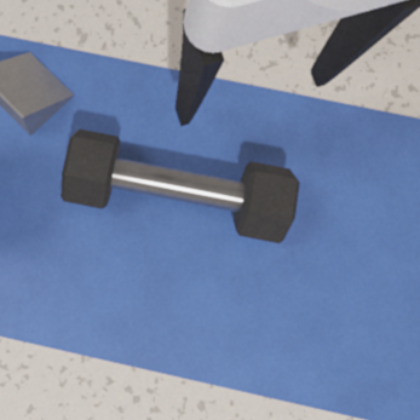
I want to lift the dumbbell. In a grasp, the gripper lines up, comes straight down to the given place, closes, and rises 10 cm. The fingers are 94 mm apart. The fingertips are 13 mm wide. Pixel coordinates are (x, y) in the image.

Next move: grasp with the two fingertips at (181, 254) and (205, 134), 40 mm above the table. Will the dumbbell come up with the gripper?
No.
